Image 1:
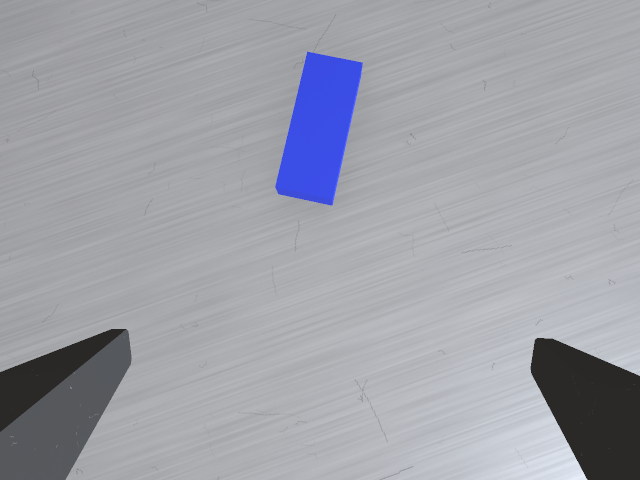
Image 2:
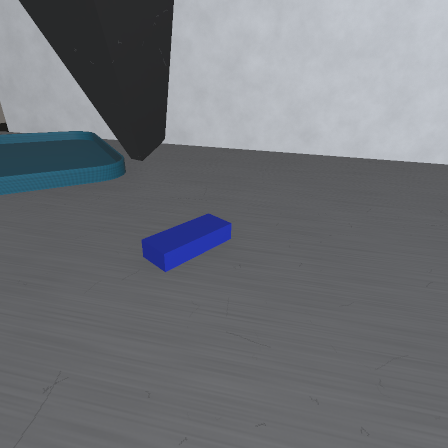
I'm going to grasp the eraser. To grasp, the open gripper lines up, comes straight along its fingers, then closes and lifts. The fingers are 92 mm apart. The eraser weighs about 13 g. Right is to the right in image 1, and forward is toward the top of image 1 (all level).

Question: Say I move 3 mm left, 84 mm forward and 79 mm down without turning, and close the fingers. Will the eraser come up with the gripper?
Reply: Yes.

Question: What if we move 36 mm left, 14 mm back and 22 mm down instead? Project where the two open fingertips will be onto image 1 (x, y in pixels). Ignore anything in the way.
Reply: [27, 392] and [365, 400]

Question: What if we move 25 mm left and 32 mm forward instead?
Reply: [33, 207] and [417, 213]

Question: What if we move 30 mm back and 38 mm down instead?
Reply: [176, 438] and [485, 446]

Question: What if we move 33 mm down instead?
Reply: [175, 336] and [486, 342]

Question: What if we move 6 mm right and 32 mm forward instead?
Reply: [161, 206] and [549, 212]

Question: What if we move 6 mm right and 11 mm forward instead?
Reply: [159, 299] and [557, 307]
